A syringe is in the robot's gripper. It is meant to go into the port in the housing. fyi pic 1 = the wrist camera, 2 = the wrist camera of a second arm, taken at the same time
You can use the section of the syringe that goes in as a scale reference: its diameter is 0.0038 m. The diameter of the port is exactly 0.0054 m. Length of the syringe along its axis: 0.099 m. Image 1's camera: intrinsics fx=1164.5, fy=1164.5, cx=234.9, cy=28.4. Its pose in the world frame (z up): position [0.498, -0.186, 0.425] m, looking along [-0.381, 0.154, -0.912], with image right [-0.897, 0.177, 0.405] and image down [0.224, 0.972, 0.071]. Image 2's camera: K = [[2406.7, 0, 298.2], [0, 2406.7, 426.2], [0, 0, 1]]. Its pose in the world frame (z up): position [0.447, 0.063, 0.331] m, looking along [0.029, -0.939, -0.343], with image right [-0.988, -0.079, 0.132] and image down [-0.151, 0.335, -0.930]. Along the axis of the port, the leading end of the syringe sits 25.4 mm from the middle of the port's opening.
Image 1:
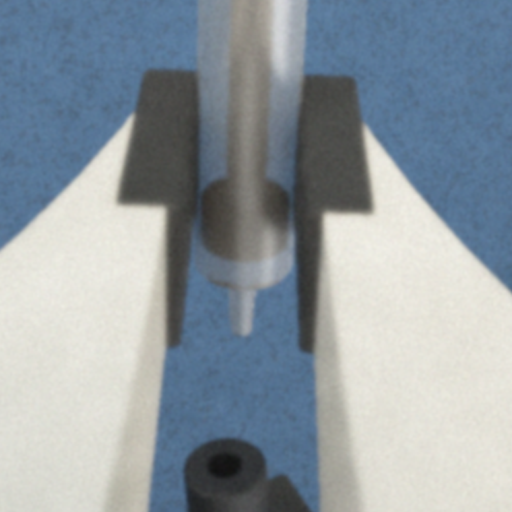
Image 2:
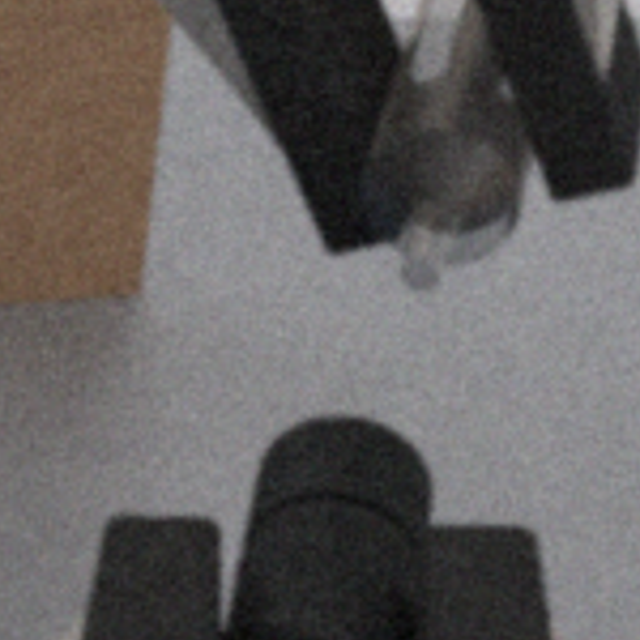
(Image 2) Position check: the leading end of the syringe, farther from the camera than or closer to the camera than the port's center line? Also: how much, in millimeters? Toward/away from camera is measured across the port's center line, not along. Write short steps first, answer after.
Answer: Image 2: tip at (419, 276), port at (345, 485)
Image 1: tip at (240, 328), port at (224, 465)
Let g be the gap along the axis, d the offset away from image 2's camera, and s the offset to the right in image 2
s ≈ 3.2 mm
In image 2 it looks 17.2 mm out along the axis: 0.59 g - 0.81 d + 0.01 s = 17.2
In image 1 it looks 17.7 mm out along the axis: 0.73 g + 0.63 d + 0.25 s = 17.7
Solving: g = 25.4 mm, d = -2.7 mm
Answer: 2.7 mm closer
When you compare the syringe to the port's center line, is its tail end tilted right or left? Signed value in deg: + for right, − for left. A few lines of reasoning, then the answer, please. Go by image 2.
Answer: Tip at (419, 276)
30 mm back along its center line: (470, 88)
If it were straight, that would be at (442, 105)
The difference has a component of 24.7 px right
At about 11.28 px/mm, that's 24.7 / 11.28 = 2.2 mm
Its tail end leans asin(2.2 / 30) = 4° that way, so its tip points left
Answer: 4
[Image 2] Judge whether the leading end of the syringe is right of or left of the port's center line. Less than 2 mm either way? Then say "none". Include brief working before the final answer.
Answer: Tip at (419, 276), port at (345, 485)
Gap along the axis ≈ 25.4 mm
Pushed straight in, it lands at (395, 461)
Its miss has a component of 45.7 px right
Scale that way ≈ 14.19 px/mm
Offset = 45.7 / 14.19 = 3.2 mm
Answer: right
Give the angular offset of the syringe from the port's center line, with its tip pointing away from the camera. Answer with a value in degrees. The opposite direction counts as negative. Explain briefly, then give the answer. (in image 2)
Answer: Tip at (419, 276)
30 mm back along its center line: (470, 88)
If it were straight, that would be at (442, 105)
The difference has a component of 20.9 px closer to the camera
At about 10.19 px/mm, that's 20.9 / 10.19 = 2.1 mm
Its tail end leans asin(2.1 / 30) = 4° that way, so its tip points farther from the camera
Answer: 4
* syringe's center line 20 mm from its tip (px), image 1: (244, 208)
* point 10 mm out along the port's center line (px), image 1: (219, 412)
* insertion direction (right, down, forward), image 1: [0.07, 0.92, 0.38]
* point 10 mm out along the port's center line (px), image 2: (357, 407)
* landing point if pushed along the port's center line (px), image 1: (251, 469)
